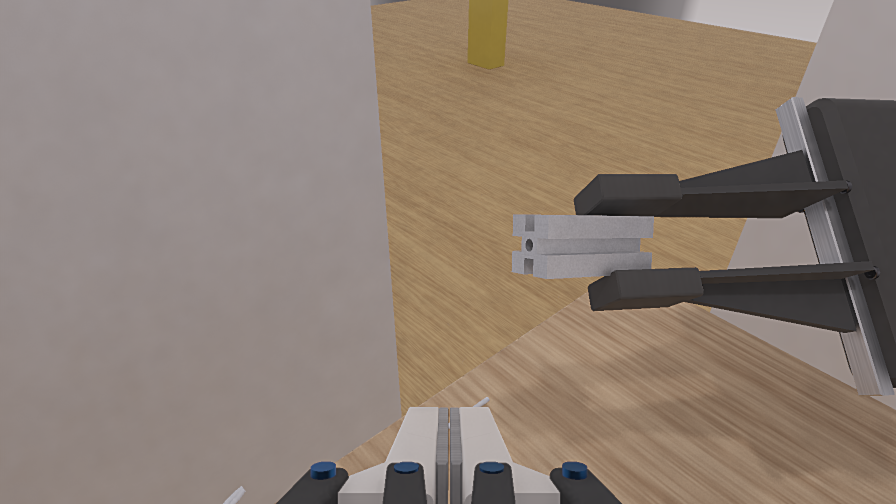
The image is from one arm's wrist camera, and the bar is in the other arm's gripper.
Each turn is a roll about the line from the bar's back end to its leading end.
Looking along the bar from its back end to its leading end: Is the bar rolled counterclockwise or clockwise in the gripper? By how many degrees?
Counterclockwise, 21.4°
